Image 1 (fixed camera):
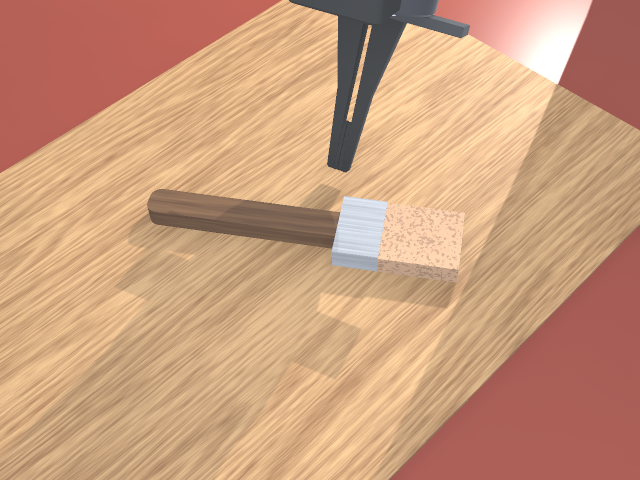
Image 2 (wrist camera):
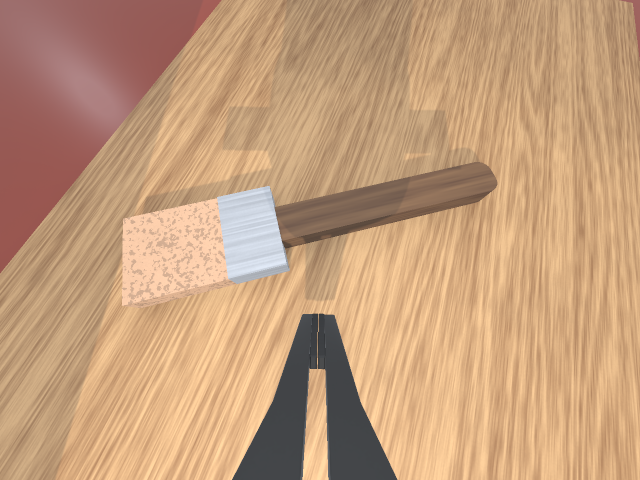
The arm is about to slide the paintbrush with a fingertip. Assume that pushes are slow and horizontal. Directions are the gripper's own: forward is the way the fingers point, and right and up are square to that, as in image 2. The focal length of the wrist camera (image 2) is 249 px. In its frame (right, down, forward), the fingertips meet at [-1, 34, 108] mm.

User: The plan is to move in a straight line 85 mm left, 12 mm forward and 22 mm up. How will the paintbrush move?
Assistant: It slides, and turns clockwise by about 10° (seen from above).

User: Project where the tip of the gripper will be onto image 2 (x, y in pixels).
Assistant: [137, 258]

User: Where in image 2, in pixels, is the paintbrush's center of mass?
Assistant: [287, 226]

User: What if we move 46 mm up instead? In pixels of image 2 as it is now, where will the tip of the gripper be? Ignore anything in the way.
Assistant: [320, 210]

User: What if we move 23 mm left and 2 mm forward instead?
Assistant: [266, 315]
